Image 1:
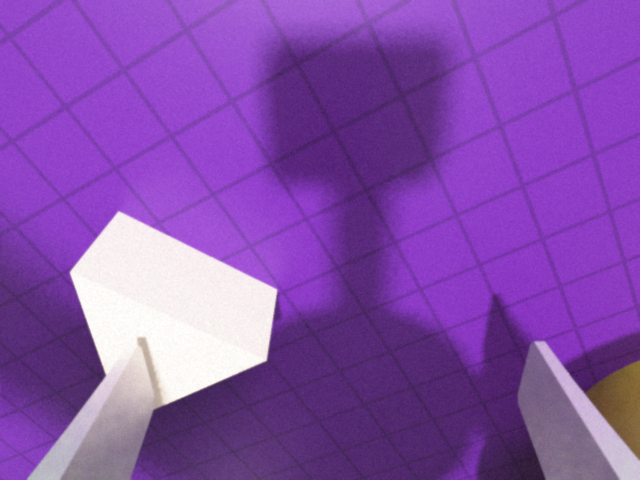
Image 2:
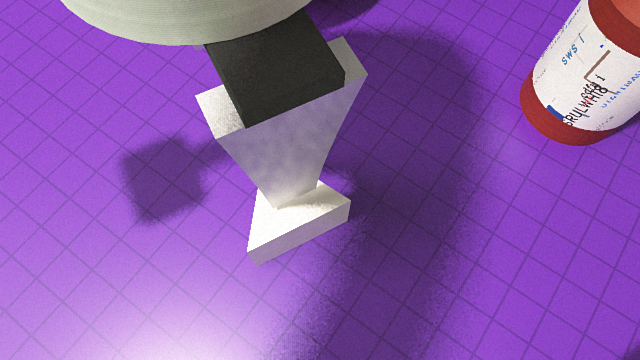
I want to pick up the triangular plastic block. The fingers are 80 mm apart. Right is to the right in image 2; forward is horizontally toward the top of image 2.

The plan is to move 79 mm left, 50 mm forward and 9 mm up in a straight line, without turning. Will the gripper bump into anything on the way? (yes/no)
no
